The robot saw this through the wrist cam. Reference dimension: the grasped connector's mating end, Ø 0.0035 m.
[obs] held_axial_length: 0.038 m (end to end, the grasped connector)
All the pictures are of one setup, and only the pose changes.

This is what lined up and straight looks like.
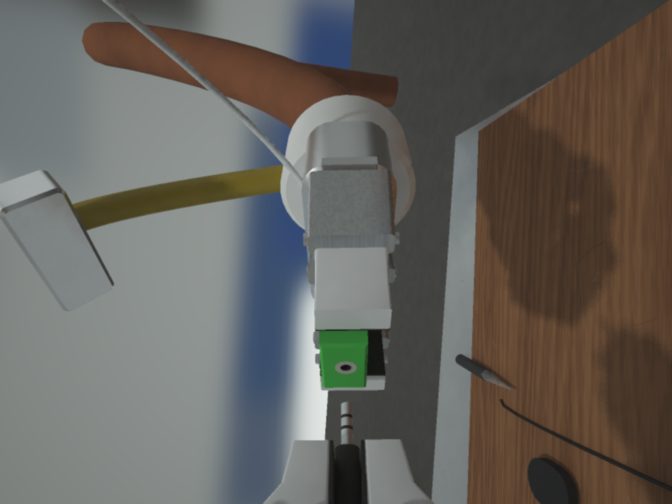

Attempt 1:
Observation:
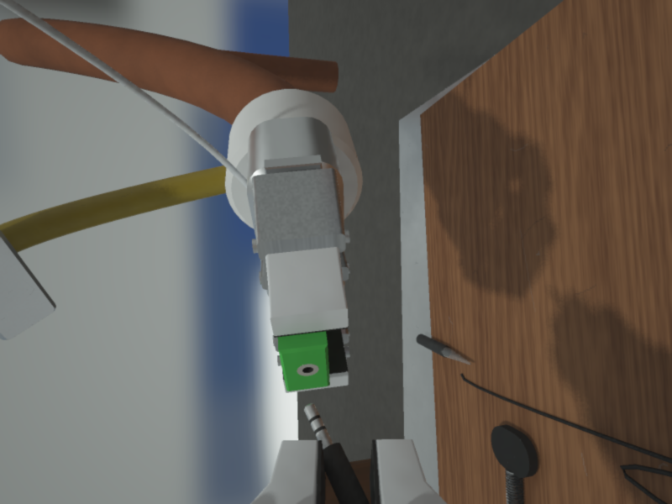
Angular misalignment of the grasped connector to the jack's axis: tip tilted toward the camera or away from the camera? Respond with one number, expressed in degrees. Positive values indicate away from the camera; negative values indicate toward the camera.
-5

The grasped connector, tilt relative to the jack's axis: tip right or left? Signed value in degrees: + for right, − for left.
-19
